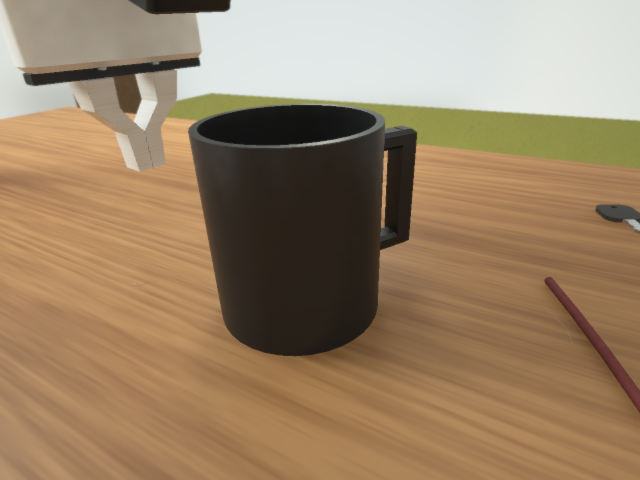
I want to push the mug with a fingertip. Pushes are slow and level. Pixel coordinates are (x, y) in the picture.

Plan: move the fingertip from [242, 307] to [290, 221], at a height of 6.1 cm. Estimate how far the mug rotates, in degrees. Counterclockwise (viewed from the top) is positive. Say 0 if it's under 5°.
0
